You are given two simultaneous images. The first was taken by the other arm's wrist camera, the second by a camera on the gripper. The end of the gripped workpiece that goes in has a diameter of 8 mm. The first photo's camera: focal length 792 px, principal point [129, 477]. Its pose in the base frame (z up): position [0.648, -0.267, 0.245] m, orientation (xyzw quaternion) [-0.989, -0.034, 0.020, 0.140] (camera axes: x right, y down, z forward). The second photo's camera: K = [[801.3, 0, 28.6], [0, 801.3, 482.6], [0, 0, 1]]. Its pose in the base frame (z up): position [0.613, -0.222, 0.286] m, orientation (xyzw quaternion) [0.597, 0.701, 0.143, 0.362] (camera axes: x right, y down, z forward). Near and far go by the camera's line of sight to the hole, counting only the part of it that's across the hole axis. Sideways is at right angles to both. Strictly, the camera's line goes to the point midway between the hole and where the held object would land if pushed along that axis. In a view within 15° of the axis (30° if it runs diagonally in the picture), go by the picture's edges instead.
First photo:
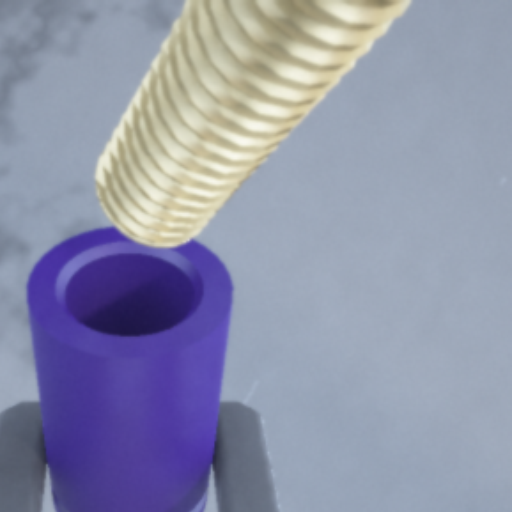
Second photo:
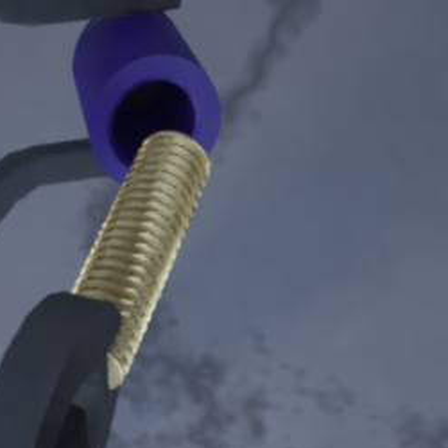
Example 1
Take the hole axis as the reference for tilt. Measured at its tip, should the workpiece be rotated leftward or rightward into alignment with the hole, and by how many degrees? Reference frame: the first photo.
Rightward, 20.6°
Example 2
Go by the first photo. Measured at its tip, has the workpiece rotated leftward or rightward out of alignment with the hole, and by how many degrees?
Leftward, 20.6°
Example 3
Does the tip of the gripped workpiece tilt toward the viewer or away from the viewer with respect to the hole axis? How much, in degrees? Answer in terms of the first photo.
26.9° away
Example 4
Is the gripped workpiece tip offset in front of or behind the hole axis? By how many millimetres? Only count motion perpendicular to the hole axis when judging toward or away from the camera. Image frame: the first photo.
1 mm behind
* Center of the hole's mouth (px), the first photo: [129, 286]
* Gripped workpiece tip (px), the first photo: [151, 193]
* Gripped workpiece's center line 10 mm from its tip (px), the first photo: [221, 97]
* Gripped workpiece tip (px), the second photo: [175, 160]
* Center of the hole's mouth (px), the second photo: [154, 126]
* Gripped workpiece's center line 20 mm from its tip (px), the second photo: [110, 306]
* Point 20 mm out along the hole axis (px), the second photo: [188, 203]
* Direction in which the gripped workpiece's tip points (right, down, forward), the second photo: [0.38, -0.85, 0.37]
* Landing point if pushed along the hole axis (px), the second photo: [165, 138]
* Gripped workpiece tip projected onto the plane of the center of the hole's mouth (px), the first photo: [149, 275]
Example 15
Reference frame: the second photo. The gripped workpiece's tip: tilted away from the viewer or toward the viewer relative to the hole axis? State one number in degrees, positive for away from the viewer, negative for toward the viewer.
-8.2
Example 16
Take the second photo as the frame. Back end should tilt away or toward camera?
toward
